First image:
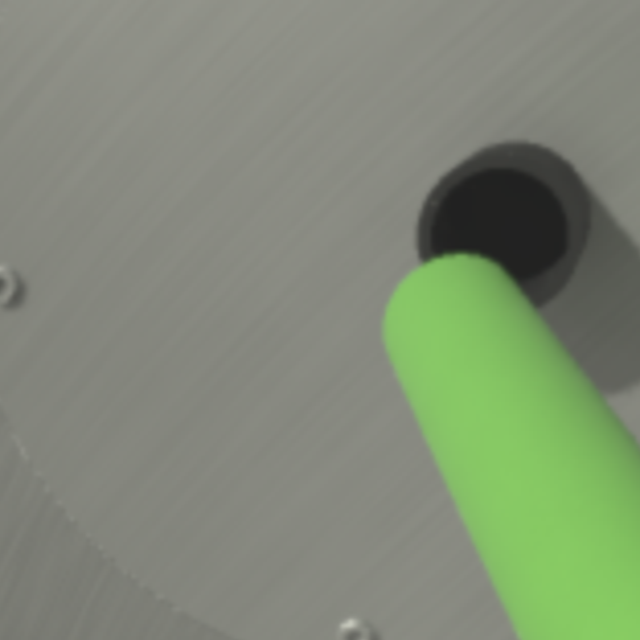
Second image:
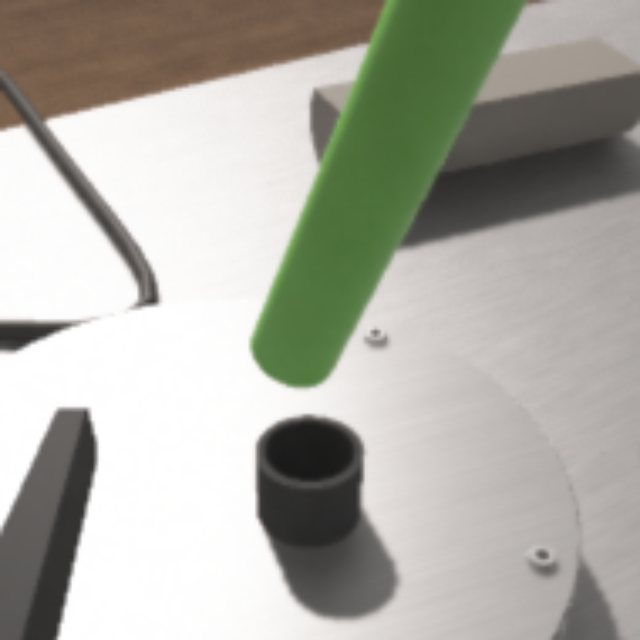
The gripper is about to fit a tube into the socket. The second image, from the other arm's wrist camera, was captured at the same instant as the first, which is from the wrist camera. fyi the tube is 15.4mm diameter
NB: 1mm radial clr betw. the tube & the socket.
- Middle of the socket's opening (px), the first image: (499, 236)
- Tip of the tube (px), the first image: (454, 323)
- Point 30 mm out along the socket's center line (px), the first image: (463, 284)
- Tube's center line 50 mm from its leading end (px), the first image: (590, 548)
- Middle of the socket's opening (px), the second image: (309, 450)
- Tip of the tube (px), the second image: (292, 352)
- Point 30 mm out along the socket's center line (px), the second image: (311, 320)
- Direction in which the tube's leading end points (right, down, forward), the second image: [-0.34, 0.50, 0.80]
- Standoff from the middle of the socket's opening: 26.3 mm
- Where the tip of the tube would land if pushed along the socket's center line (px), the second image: (292, 465)
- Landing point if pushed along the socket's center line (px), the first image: (486, 275)

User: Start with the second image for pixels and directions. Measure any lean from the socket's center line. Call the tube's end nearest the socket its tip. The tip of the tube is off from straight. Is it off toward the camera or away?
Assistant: away

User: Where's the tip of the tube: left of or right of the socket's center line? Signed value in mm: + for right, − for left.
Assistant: -3.2

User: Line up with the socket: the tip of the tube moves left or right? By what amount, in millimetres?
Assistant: Right, 3.2 mm

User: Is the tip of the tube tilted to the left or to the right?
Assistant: The tip is tilted to the left.

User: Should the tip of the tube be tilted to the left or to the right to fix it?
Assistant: The tip should be tilted to the right.

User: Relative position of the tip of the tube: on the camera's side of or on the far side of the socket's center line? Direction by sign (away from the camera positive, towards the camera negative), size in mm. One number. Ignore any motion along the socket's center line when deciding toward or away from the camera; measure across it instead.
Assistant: -4.2

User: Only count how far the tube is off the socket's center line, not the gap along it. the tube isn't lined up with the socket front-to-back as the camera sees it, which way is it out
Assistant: forward, toward the camera
